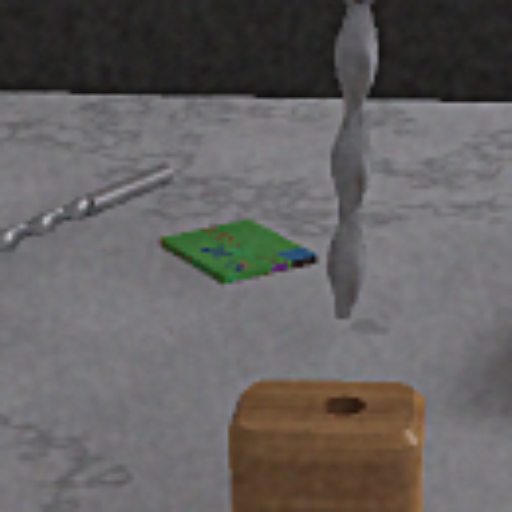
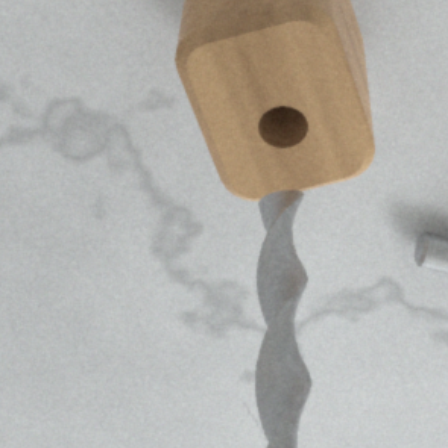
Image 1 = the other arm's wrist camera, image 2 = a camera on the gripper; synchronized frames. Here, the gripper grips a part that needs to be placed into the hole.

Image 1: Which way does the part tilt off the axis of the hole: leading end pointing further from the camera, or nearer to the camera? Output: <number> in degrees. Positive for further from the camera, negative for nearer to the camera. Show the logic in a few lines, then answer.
Leading end at (343, 312)
30 mm back along its center line: (354, 86)
If it were straight, that would be at (343, 85)
The difference has a component of 0.3 px nearer to the camera
At about 1.86 px/mm, that's 0.3 / 1.86 = 0.2 mm
Its rear end leans asin(0.2 / 30) = 0° that way
So: 0

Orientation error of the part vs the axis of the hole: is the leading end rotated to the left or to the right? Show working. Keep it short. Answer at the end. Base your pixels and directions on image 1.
Leading end at (343, 312)
30 mm back along its center line: (354, 86)
If it were straight, that would be at (343, 85)
The difference has a component of 11.4 px to the right
At about 8.13 px/mm, that's 11.4 / 8.13 = 1.4 mm
Its rear end leans asin(1.4 / 30) = 3° that way, so its leading end points to the left
So: left
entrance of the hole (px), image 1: (343, 405)
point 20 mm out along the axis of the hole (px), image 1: (343, 267)
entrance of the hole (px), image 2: (283, 127)
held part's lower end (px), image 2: (281, 199)
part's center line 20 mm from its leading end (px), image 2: (282, 336)
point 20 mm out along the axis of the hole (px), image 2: (282, 235)
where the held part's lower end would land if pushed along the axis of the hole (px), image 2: (281, 128)
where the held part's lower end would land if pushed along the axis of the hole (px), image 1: (344, 406)

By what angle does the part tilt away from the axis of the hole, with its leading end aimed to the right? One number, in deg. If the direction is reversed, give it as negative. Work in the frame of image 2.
-1

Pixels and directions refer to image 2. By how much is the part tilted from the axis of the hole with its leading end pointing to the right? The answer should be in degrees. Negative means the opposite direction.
-1
